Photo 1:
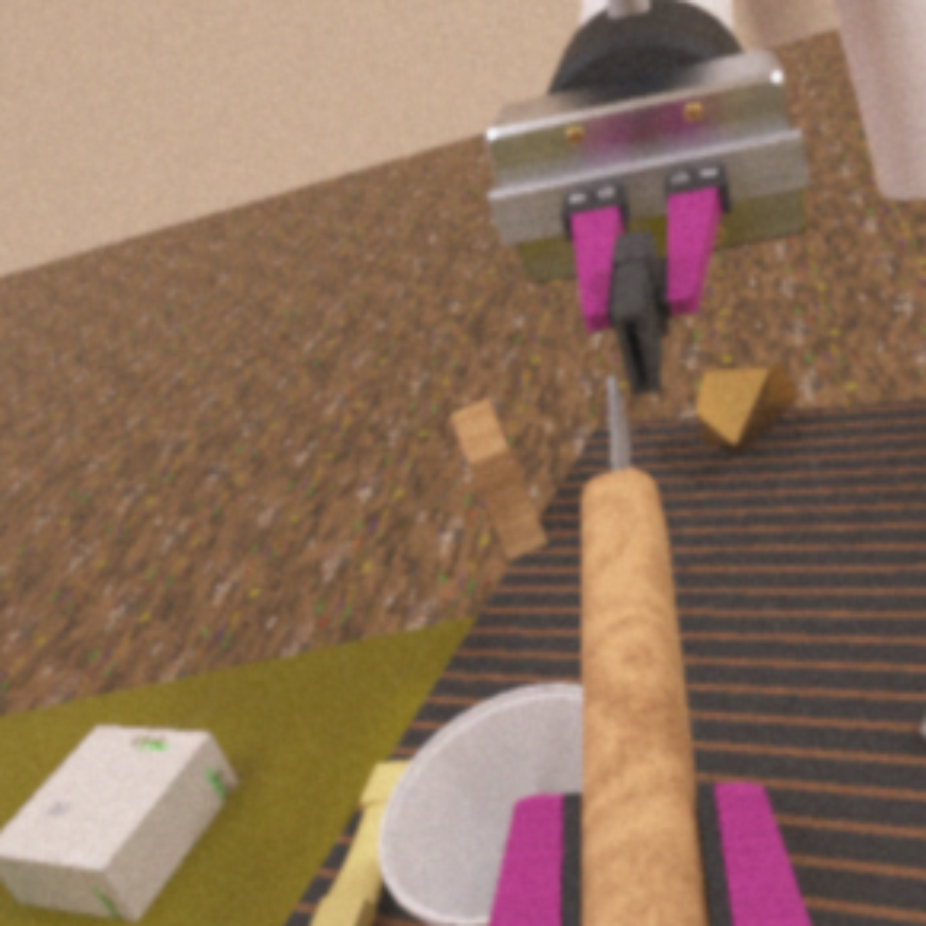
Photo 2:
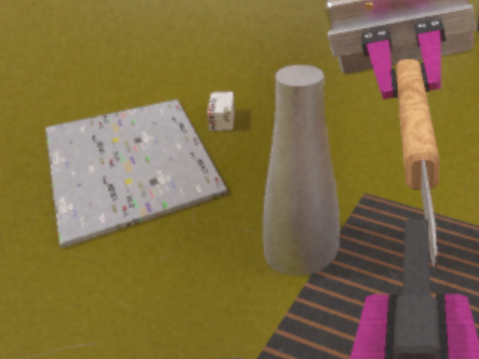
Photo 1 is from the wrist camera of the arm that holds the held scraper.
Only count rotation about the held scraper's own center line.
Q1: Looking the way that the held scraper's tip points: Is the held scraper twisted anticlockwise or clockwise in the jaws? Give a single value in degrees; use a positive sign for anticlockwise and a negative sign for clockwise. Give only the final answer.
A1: +10.0
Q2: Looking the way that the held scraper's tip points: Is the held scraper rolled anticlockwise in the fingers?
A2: yes
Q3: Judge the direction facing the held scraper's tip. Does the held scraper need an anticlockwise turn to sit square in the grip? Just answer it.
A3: yes
